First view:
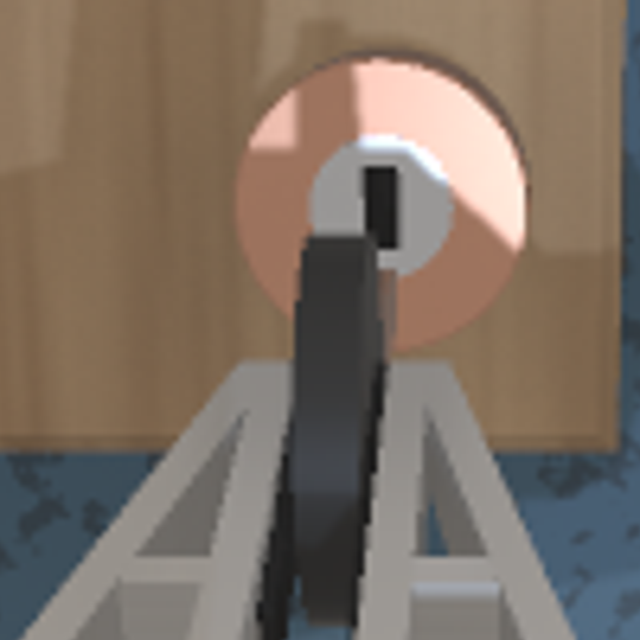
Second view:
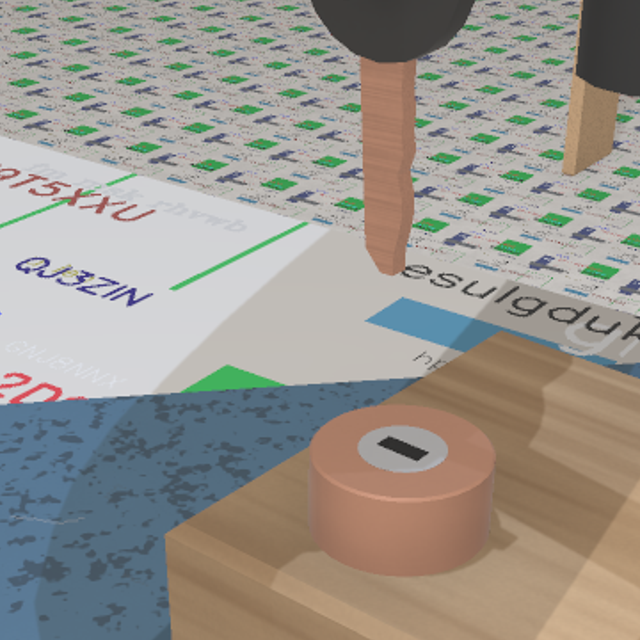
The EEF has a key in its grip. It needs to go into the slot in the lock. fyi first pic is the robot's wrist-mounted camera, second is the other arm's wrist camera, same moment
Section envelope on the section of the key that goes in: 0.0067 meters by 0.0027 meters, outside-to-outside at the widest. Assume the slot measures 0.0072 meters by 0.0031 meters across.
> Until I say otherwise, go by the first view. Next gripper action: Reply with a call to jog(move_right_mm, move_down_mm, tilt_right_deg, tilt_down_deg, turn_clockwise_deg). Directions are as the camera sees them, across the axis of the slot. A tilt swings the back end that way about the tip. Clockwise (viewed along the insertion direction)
jog(-1.5, -1.9, 0, -4, 0)

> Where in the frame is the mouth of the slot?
(381, 207)

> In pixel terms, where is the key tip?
(379, 280)

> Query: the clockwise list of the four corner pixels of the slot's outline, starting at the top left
(362, 167), (398, 167), (399, 248), (364, 248)

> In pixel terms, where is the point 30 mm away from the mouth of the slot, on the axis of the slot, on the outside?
(356, 262)

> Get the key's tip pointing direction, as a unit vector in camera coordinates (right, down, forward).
[0.00, -0.31, 0.95]

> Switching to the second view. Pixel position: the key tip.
(392, 271)

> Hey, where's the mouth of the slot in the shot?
(402, 448)

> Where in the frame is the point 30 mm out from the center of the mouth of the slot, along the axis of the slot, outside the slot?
(412, 248)

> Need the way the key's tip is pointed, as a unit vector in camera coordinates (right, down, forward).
[0.00, 0.86, 0.51]

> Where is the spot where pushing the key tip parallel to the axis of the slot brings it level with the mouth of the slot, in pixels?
(385, 448)

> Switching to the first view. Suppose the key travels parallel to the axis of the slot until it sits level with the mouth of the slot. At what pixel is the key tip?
(398, 229)

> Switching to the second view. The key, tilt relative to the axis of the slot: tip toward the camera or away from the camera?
Toward

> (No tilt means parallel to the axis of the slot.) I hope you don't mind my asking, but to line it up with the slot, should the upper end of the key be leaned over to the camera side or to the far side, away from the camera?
Camera side
